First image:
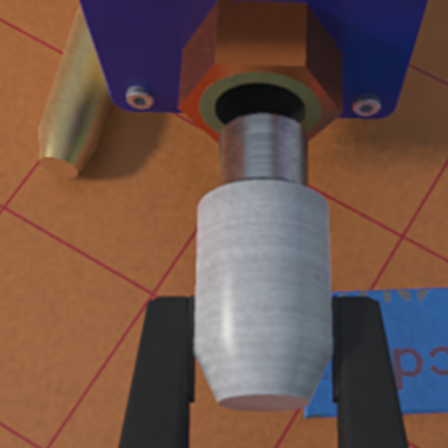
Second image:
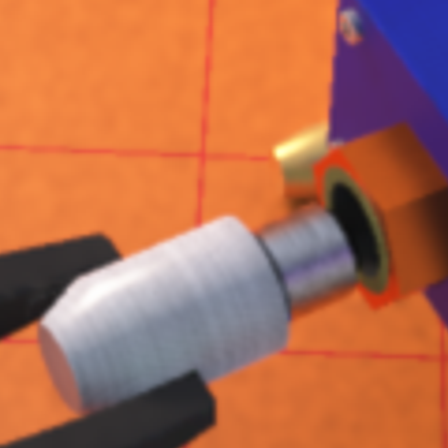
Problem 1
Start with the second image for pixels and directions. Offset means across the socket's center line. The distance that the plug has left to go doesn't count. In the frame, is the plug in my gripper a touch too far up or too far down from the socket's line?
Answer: down

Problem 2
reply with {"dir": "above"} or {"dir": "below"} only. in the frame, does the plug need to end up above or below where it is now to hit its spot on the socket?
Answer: {"dir": "above"}

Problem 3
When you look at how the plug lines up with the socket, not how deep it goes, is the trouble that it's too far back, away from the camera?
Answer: Yes

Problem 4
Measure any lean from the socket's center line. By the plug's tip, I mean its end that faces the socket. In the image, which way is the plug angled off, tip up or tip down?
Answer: Tip up

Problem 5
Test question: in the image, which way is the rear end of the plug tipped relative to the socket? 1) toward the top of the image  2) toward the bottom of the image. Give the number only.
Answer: 2

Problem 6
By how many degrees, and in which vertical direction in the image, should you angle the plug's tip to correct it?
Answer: 2° down
